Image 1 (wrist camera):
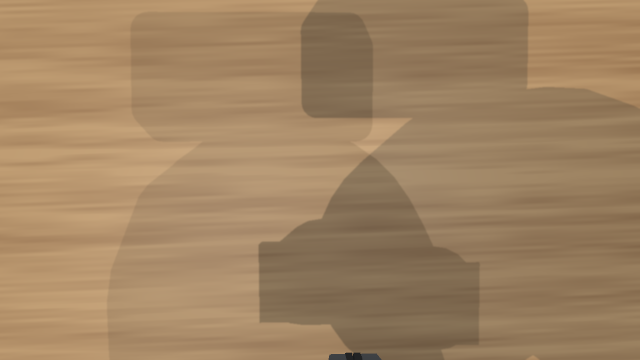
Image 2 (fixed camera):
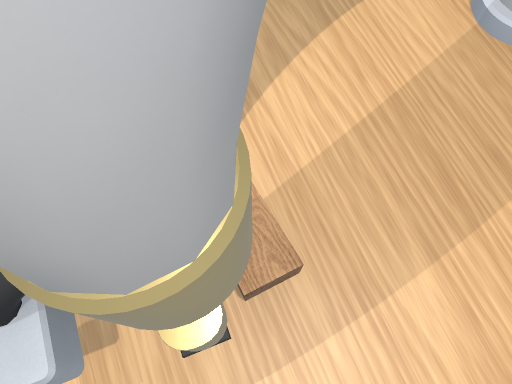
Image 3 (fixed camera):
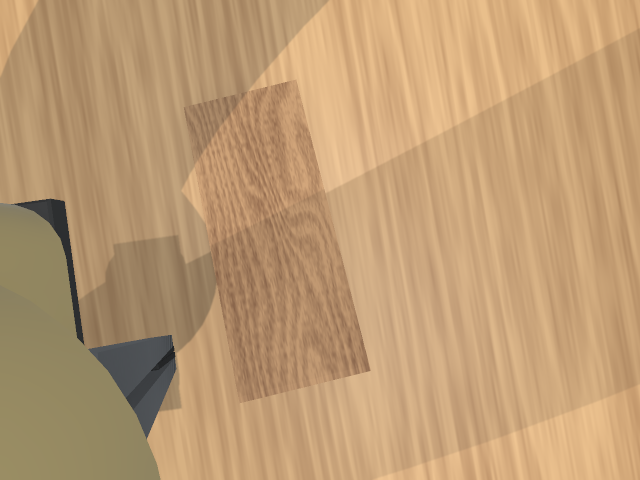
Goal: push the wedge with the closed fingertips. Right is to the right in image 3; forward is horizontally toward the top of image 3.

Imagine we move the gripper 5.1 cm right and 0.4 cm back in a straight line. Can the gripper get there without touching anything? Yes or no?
No
